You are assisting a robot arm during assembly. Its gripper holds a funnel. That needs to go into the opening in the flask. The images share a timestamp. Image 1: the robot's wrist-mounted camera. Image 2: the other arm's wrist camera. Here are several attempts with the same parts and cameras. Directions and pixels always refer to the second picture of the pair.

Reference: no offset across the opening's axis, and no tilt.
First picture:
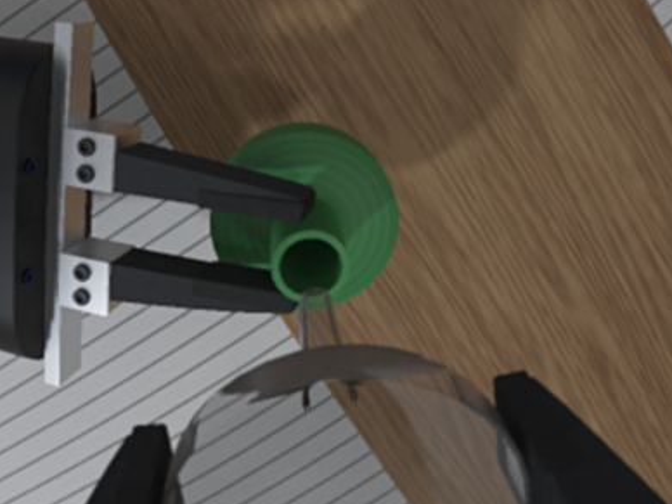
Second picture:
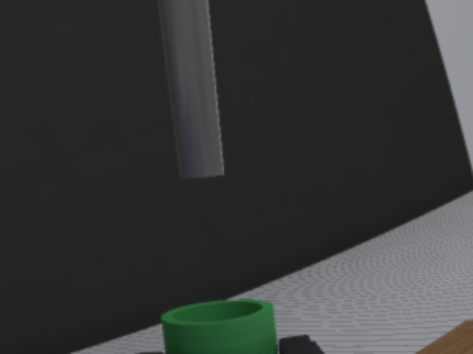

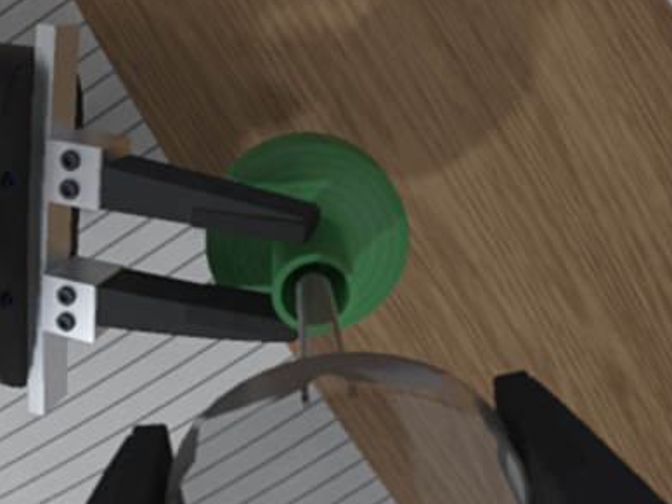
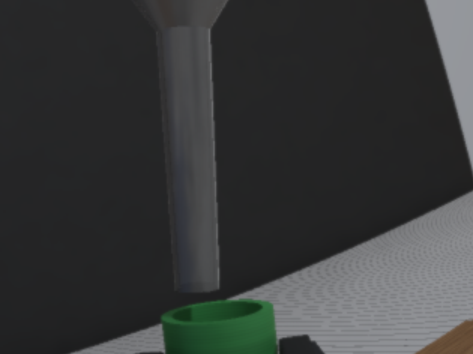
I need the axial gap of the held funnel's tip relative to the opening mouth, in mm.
4.9
